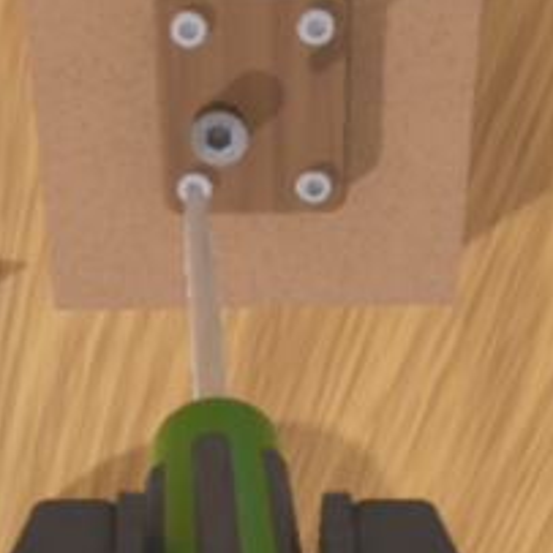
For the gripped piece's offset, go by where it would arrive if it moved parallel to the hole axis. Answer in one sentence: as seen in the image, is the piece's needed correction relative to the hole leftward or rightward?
Its needed correction is rightward.
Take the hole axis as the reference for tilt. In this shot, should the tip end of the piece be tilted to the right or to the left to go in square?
It should be tilted to the right.
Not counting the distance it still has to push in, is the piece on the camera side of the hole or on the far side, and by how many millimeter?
On the far side, 5 mm.
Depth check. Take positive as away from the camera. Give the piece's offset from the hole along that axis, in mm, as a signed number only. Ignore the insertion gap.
+5
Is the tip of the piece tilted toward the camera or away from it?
away
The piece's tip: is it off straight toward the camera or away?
Away, by 2°.
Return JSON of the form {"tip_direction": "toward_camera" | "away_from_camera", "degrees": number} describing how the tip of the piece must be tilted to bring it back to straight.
{"tip_direction": "toward_camera", "degrees": 2}
